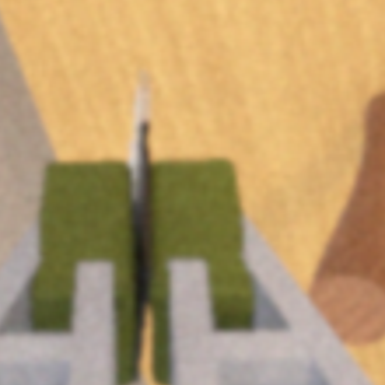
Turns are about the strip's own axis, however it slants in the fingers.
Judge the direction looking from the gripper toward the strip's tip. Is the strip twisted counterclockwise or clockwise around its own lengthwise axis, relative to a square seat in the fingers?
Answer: clockwise

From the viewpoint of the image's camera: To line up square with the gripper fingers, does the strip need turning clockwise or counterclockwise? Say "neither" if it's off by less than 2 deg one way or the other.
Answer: counterclockwise
